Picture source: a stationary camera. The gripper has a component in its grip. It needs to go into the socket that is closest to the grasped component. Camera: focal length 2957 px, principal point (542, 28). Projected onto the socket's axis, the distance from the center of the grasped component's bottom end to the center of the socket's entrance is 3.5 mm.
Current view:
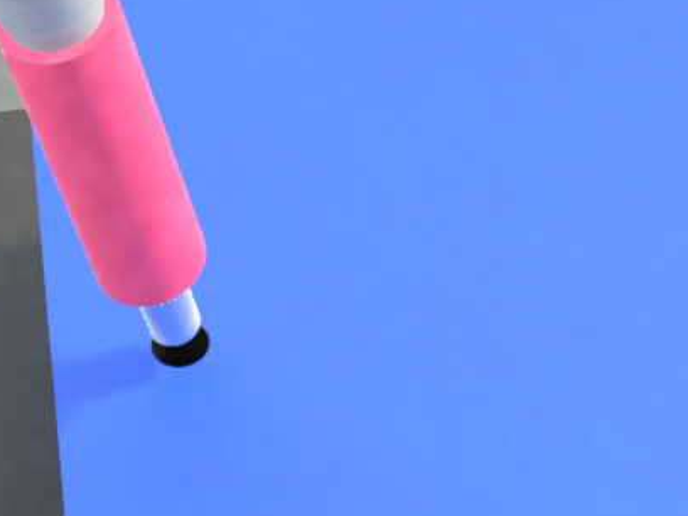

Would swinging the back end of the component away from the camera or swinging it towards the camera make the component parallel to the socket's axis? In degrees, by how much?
Away, 2°
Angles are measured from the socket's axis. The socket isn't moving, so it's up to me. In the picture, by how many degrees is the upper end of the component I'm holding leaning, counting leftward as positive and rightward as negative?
7°
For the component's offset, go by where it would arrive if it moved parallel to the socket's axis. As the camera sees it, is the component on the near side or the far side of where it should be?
the near side
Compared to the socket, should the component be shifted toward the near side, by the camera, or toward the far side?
Toward the far side, 1.0 mm.
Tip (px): (175, 325)
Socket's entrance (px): (180, 343)
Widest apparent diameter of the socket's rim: 58 px
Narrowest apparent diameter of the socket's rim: 46 px
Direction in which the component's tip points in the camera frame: [0.11, 0.62, 0.77]
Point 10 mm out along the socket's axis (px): (167, 256)
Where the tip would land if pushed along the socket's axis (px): (179, 355)
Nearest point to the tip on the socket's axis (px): (175, 313)
